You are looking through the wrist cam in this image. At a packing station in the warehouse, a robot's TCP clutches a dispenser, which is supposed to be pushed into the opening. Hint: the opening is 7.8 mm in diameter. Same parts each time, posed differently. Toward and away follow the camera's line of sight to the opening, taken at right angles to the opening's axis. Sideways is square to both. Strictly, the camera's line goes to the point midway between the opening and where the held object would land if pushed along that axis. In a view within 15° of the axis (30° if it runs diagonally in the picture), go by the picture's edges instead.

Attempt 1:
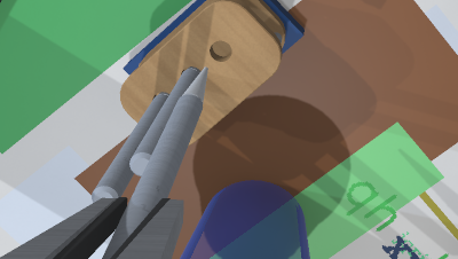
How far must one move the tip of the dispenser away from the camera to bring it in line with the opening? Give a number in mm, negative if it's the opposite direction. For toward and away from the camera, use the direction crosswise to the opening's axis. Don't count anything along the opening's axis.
3.9
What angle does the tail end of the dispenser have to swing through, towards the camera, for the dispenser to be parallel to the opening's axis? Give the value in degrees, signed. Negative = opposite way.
6

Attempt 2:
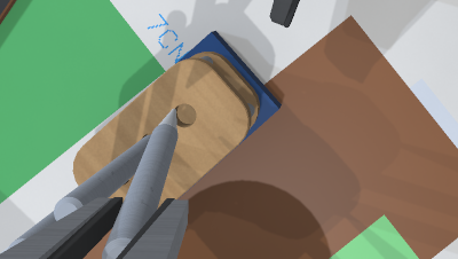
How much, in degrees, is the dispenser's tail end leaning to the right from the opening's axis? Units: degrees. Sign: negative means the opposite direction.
10
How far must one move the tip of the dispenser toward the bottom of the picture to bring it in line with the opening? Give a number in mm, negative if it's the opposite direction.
3.9
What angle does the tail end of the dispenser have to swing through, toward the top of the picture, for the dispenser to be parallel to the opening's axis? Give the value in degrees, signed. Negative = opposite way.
7
